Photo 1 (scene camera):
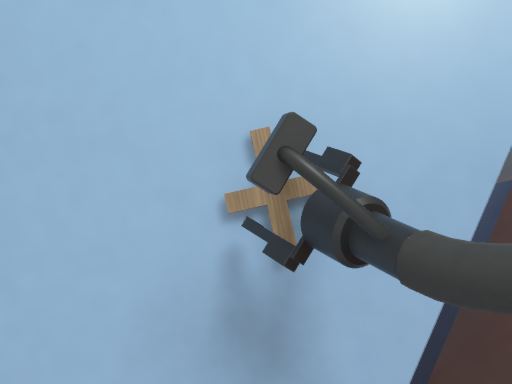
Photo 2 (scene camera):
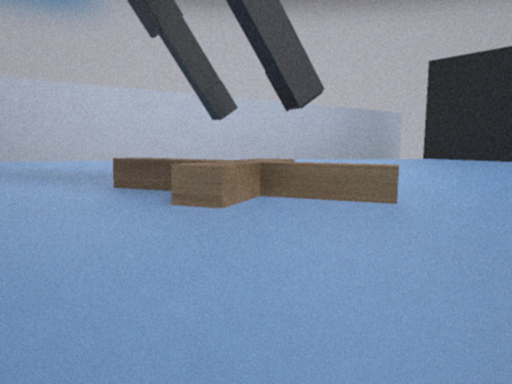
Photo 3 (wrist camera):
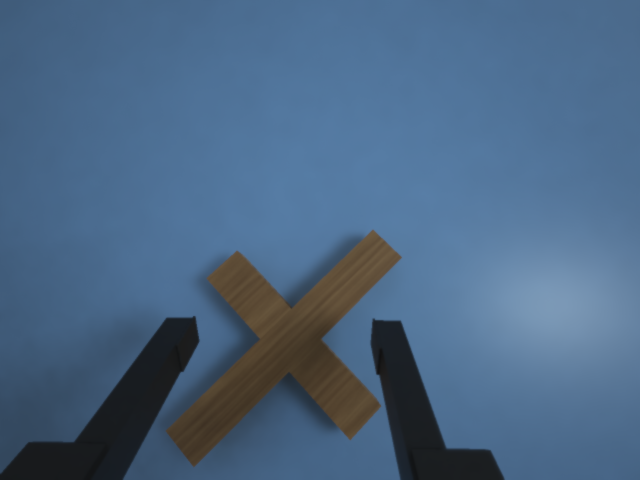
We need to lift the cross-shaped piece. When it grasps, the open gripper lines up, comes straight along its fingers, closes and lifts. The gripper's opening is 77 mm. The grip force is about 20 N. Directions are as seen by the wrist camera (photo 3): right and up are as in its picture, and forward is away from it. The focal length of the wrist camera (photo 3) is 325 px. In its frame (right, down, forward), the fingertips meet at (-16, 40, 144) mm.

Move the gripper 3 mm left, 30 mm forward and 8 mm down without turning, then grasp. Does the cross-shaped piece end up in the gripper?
Yes

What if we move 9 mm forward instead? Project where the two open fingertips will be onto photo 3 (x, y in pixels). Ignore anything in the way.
(205, 323) and (368, 325)

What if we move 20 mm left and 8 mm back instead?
(142, 333) and (325, 336)

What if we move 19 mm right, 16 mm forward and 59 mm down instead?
(248, 439) and (404, 442)

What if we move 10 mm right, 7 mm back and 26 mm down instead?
(214, 394) and (396, 397)
